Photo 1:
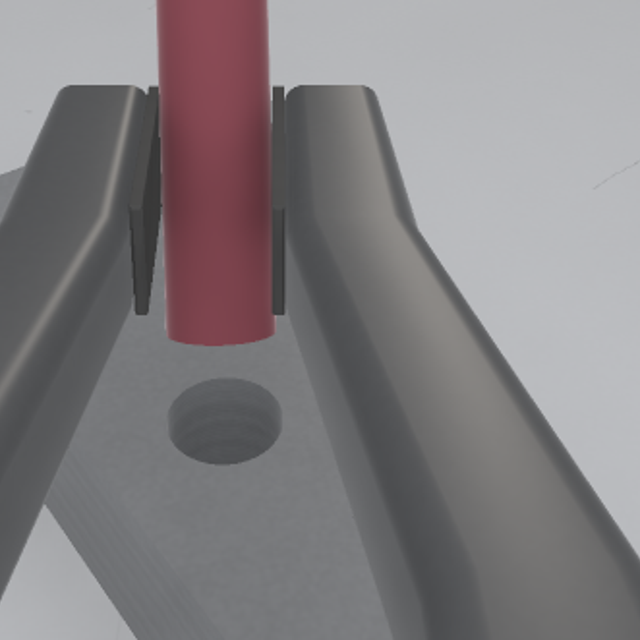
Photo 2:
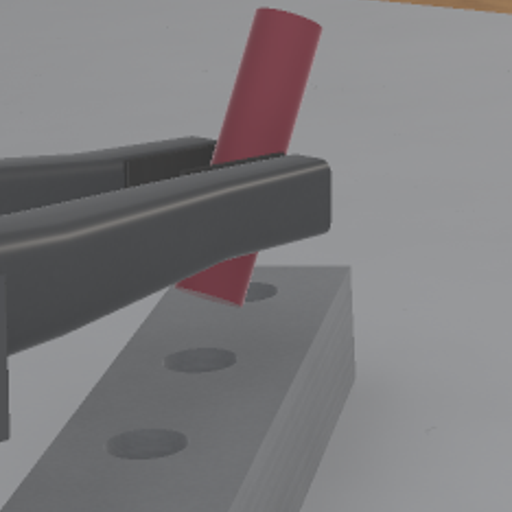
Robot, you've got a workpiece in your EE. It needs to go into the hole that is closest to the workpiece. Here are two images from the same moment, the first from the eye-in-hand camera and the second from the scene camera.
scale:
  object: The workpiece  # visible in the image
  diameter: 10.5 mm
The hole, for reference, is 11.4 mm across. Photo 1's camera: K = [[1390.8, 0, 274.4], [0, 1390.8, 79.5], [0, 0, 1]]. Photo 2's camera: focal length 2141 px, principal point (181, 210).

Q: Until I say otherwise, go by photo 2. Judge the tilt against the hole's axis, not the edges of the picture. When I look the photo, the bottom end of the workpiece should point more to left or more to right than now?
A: right
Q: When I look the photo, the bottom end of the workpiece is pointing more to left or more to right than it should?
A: left
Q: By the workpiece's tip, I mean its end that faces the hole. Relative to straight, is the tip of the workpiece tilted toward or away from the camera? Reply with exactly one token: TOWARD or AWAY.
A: TOWARD
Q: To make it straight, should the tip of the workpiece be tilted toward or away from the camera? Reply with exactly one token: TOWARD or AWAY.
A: AWAY
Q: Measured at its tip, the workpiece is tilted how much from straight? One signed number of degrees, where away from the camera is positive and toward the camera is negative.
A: -21°
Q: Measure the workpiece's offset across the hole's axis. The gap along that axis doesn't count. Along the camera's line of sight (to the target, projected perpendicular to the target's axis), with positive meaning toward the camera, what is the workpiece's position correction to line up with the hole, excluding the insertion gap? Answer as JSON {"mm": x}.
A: {"mm": 2}
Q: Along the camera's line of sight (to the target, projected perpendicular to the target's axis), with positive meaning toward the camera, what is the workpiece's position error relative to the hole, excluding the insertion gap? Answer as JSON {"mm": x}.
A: {"mm": -2}
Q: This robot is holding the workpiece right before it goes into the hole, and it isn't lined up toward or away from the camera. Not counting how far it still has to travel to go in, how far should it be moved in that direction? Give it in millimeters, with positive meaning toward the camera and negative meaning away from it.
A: +2 mm
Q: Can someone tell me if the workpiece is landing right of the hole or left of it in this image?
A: It's landing right of it.
